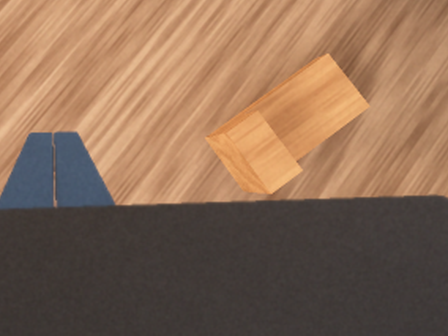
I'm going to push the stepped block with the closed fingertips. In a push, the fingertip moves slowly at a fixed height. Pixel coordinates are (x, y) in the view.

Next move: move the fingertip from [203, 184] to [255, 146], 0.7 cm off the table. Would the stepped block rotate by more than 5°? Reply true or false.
false
